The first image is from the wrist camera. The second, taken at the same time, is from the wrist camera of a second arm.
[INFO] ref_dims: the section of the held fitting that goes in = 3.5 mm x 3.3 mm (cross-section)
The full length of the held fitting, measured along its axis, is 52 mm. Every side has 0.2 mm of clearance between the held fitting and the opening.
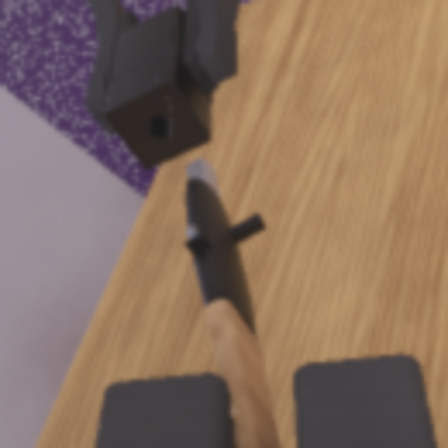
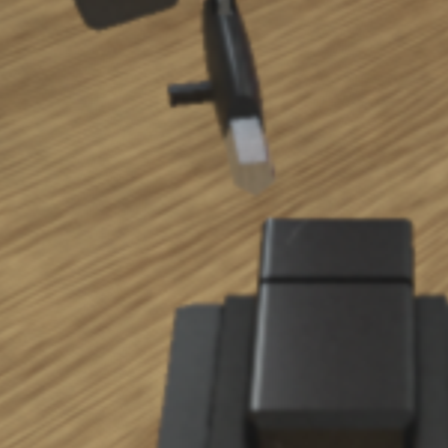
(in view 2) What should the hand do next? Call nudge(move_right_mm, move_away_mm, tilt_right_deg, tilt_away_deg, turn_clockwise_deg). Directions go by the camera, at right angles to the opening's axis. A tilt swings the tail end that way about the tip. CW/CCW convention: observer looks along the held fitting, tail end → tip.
nudge(6.9, -0.1, 9, -1, -2)
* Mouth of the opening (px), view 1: [158, 127]
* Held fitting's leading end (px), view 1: [198, 169]
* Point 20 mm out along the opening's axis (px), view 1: [148, 225]
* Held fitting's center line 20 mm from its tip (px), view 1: [222, 279]
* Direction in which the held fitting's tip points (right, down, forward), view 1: [-0.17, -0.41, 0.89]
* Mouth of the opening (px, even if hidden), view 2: [338, 282]
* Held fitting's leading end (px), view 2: [254, 177]
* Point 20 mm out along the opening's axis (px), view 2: [343, 145]
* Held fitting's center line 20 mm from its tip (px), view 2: [228, 58]
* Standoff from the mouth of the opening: 14.3 mm
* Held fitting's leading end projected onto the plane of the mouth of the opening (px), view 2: [245, 277]
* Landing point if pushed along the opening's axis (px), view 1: [201, 104]
